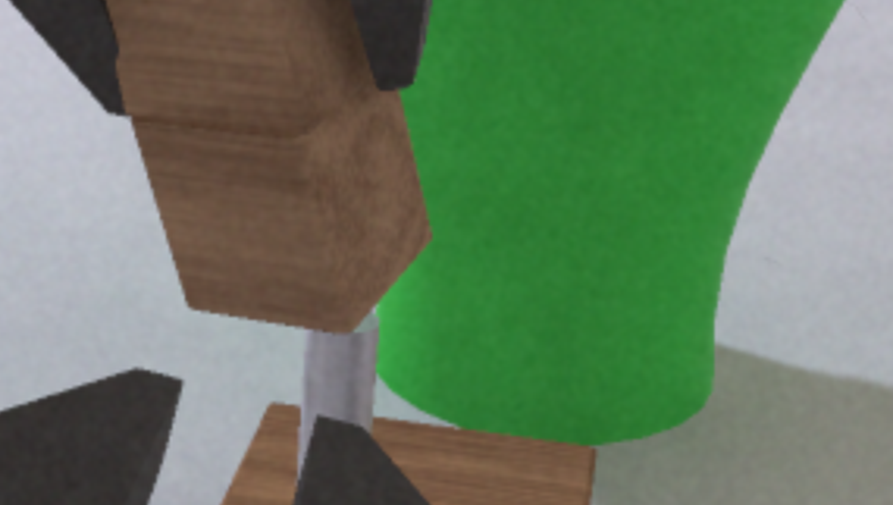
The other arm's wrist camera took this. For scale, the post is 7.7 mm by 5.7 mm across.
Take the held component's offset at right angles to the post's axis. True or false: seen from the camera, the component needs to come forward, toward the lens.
False
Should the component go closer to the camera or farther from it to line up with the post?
Farther
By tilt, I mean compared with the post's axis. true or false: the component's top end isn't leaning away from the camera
true
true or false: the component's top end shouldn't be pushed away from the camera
false
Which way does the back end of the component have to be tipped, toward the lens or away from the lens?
Away from the lens
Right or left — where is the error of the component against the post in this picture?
Left
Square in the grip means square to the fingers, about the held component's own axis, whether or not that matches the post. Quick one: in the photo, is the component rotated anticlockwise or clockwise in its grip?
It's rotated clockwise in its grip.
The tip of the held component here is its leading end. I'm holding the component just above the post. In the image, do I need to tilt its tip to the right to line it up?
No
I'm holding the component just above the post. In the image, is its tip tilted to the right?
Yes
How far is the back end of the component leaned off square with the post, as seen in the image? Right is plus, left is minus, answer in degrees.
-15°
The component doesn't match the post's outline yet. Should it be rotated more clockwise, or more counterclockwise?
It should be rotated more counterclockwise.
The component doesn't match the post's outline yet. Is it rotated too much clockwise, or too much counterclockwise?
It's rotated too much clockwise.
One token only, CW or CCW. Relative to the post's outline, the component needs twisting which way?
CCW
